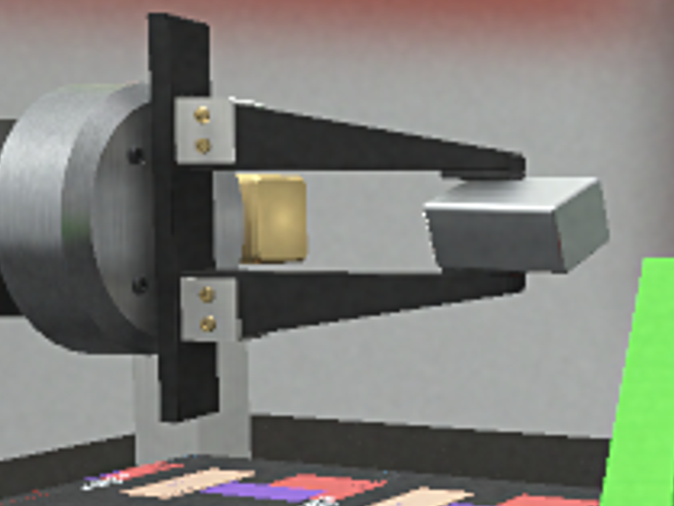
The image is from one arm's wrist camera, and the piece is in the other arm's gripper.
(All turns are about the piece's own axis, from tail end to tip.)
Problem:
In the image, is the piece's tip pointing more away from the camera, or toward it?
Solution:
toward
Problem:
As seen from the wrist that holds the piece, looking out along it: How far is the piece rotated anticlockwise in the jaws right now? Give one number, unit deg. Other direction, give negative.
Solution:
-20
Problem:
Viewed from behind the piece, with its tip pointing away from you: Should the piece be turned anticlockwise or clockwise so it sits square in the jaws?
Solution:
anticlockwise
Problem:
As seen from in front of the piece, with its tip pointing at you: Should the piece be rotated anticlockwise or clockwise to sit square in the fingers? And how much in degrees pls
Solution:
clockwise, 20°
